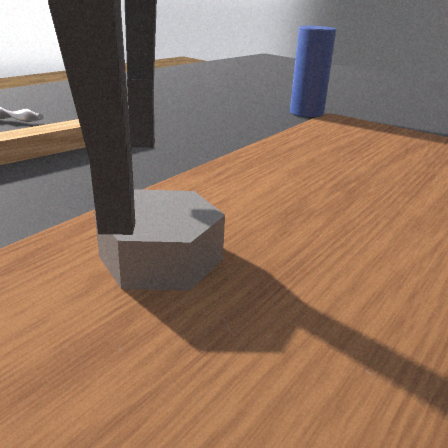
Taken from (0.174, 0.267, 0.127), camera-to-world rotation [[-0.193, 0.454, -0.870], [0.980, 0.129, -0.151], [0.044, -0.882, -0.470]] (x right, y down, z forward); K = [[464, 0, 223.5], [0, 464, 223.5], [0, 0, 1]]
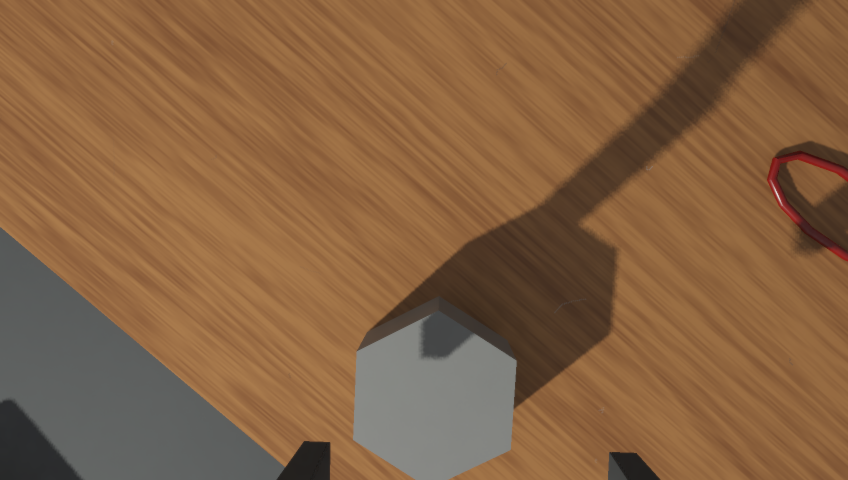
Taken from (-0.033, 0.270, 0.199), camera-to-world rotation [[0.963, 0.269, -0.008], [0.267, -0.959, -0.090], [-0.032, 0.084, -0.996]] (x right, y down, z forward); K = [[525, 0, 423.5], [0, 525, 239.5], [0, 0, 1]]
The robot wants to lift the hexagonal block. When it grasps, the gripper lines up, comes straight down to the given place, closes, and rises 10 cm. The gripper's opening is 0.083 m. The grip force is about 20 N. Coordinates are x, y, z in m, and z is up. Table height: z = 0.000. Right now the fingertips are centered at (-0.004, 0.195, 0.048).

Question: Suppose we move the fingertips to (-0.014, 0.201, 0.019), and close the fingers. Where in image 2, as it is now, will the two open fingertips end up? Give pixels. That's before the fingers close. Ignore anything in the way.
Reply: (323, 395) and (558, 403)

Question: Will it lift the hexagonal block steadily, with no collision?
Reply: Yes

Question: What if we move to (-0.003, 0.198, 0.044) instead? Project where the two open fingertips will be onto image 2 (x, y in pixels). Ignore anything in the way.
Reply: (338, 444) and (610, 454)

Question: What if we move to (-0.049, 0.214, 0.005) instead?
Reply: (251, 326) and (470, 333)

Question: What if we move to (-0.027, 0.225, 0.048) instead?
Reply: (282, 346) and (564, 354)
